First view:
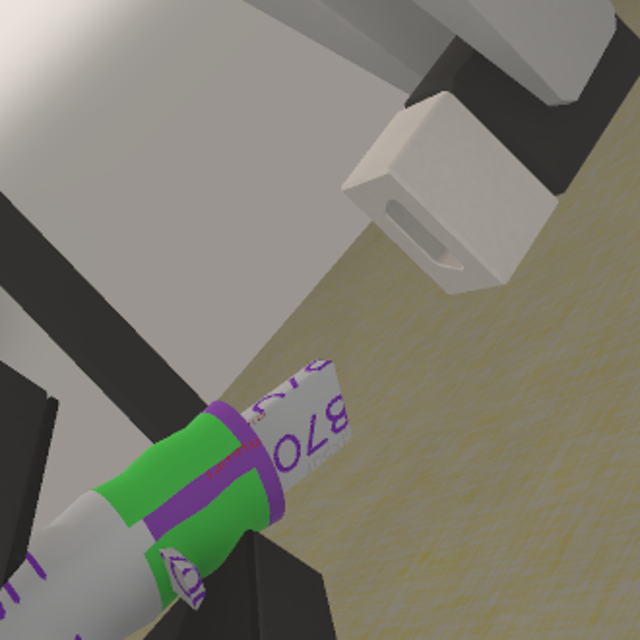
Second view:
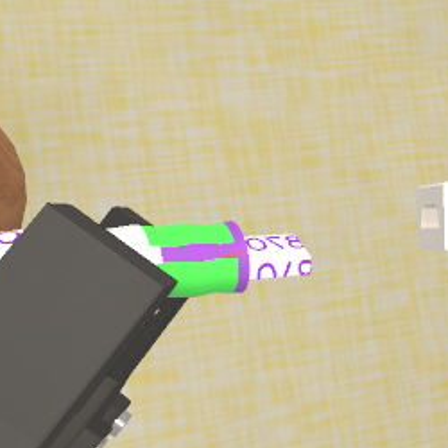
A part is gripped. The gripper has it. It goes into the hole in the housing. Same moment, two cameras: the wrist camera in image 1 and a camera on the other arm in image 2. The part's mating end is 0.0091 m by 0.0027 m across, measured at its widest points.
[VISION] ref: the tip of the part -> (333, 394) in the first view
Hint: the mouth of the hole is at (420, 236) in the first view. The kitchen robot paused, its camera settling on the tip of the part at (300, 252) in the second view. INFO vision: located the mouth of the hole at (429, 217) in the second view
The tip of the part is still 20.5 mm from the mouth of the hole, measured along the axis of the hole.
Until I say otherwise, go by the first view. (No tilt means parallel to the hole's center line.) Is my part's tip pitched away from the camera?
Yes.

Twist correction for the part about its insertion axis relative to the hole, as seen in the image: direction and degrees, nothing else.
counterclockwise 29.4°

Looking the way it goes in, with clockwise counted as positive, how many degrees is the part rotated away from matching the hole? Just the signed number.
+29.4

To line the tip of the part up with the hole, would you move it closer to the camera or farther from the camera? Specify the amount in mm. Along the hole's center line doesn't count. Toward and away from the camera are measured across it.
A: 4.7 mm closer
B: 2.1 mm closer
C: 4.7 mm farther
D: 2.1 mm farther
C

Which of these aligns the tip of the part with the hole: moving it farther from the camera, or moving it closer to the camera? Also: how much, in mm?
farther, 4.7 mm

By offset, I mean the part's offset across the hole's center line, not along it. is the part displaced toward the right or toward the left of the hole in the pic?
toward the right

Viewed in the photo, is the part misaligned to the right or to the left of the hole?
Right
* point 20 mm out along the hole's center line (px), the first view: (311, 391)
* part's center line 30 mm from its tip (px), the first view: (57, 603)
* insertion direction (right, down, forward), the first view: [0.58, -0.67, 0.45]
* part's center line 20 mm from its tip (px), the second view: (168, 261)
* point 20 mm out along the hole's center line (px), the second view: (303, 219)
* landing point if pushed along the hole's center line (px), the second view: (430, 248)
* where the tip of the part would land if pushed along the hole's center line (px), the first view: (447, 229)

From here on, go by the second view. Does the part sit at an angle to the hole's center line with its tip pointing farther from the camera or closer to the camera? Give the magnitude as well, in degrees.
farther, 18.0°
